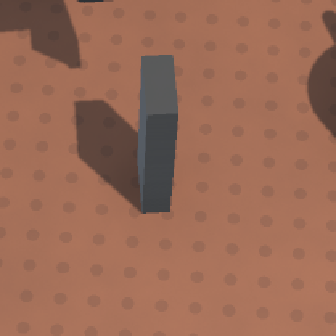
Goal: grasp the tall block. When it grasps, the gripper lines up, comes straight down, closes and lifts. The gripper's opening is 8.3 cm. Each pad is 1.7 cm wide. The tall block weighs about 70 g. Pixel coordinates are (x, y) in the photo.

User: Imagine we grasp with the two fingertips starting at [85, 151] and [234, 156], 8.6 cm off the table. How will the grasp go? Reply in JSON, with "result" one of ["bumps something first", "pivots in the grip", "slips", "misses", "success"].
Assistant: {"result": "success"}
